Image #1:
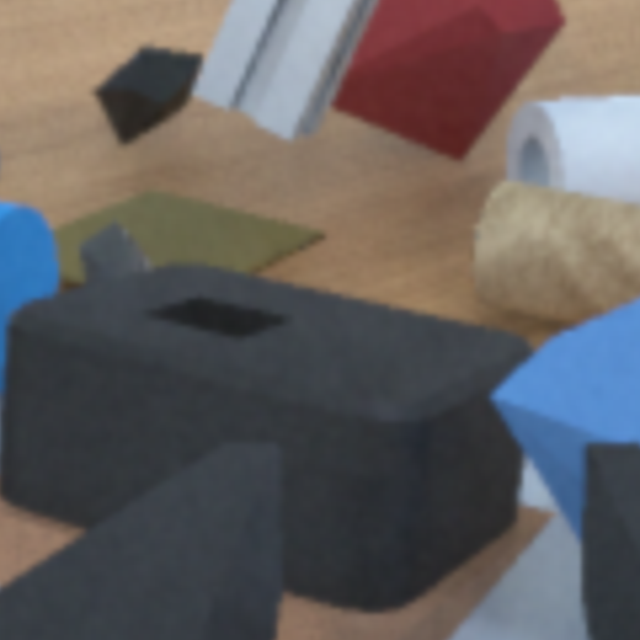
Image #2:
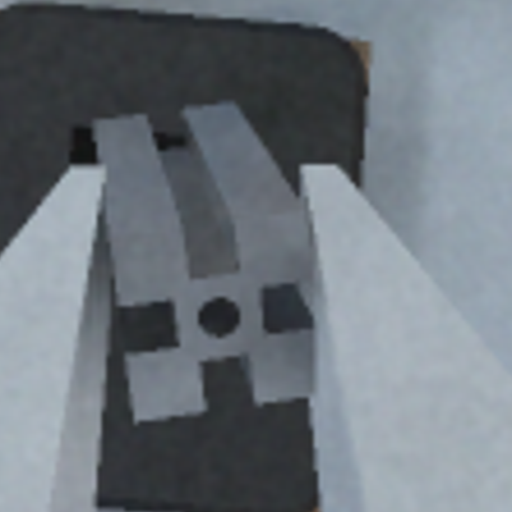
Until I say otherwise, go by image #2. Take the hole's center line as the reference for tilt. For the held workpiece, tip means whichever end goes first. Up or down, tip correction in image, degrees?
Down 17°
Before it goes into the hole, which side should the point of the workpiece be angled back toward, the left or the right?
It should be angled back toward the right.
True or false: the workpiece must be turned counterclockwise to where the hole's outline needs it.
False
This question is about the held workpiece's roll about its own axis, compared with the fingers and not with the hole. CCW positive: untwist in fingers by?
-6°
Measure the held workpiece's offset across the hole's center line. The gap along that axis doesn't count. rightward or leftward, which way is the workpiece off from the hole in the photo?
rightward
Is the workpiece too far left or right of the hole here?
right
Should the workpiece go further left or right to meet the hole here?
left
